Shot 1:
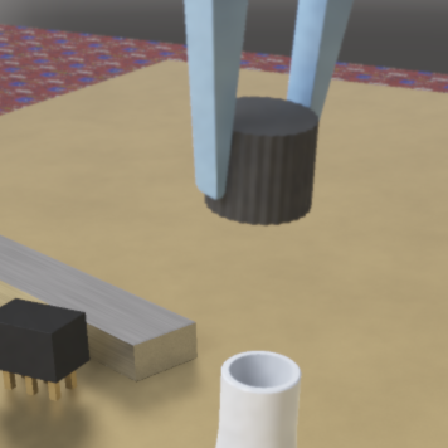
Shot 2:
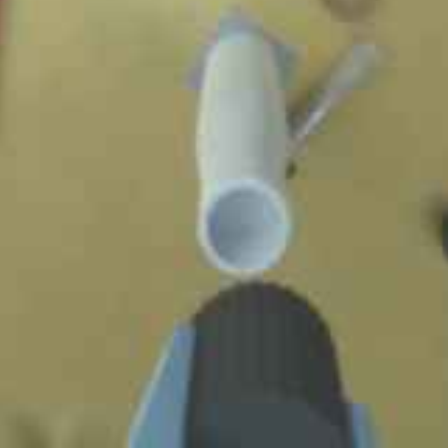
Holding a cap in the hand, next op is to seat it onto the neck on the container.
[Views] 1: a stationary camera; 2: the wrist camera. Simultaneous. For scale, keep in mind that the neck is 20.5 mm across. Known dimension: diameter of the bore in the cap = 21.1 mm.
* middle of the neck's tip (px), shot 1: (261, 370)
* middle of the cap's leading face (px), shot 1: (258, 202)
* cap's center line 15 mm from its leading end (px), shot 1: (261, 141)
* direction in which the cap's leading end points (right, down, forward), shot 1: [-0.07, 0.82, 0.56]
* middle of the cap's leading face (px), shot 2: (256, 365)
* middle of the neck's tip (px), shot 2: (244, 227)
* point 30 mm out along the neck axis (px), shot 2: (246, 323)
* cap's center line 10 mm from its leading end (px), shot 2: (258, 420)
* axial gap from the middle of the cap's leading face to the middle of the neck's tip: 45 mm
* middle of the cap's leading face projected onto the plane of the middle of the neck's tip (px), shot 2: (250, 209)
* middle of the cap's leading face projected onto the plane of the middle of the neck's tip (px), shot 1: (249, 365)

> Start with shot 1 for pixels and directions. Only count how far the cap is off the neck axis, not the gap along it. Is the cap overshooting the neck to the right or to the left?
left

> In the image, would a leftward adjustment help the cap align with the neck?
No

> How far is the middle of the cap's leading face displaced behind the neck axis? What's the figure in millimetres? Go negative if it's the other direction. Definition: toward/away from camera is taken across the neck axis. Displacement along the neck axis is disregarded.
2

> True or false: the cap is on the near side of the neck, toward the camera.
False

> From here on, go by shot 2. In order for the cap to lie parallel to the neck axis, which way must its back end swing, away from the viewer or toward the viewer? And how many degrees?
toward, 1°
